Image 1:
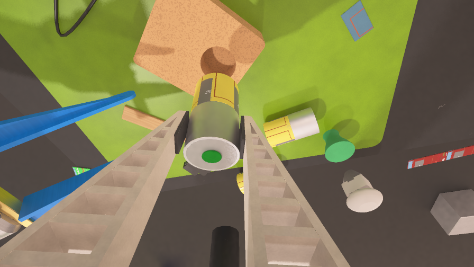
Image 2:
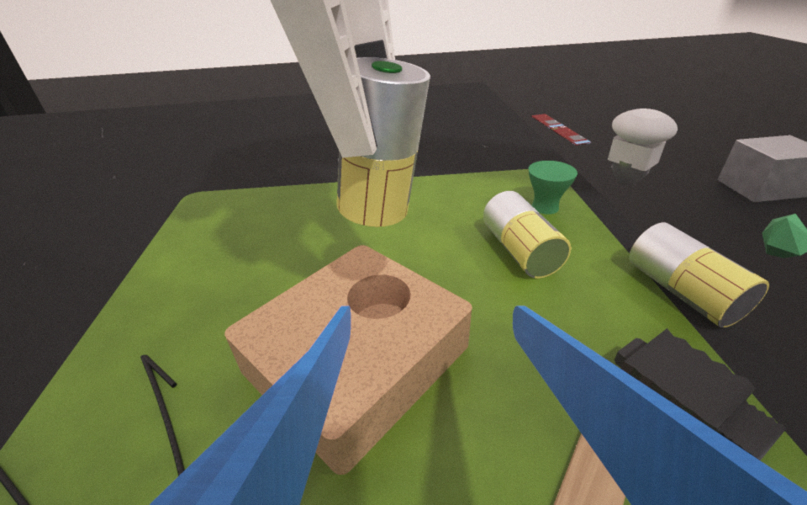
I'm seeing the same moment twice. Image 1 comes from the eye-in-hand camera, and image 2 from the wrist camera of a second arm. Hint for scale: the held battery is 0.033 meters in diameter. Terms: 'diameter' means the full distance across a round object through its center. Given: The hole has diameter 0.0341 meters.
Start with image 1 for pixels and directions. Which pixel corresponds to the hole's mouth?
[218, 64]

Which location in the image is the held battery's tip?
[217, 91]

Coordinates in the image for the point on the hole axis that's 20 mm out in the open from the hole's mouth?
[216, 73]

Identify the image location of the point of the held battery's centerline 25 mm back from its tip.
[215, 113]

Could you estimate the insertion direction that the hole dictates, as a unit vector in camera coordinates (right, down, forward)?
[0.00, -0.62, 0.78]

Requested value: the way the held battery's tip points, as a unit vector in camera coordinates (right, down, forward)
[-0.01, -0.74, 0.67]

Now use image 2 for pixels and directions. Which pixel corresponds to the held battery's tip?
[372, 206]

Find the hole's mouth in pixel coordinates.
[378, 295]

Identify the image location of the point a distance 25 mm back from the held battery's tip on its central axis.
[377, 157]

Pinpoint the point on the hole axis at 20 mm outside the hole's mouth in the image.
[376, 266]

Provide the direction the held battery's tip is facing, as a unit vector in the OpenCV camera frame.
[-0.13, 0.79, 0.60]

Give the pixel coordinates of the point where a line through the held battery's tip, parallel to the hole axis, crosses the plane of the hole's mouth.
[380, 291]

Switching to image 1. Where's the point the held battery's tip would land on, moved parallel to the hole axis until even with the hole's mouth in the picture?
[221, 64]

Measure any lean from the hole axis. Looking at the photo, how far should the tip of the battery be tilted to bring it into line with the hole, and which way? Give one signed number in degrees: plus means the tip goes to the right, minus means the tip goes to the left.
2°

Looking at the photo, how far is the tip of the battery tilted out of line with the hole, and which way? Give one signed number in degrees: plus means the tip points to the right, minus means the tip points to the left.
-2°

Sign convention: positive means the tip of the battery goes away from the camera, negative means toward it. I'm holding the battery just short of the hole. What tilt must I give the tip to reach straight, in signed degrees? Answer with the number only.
9

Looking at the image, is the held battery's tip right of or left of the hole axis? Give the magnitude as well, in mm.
2.7 mm right

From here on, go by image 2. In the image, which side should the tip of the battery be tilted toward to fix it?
Right

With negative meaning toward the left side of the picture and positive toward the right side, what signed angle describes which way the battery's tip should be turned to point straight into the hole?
+9°
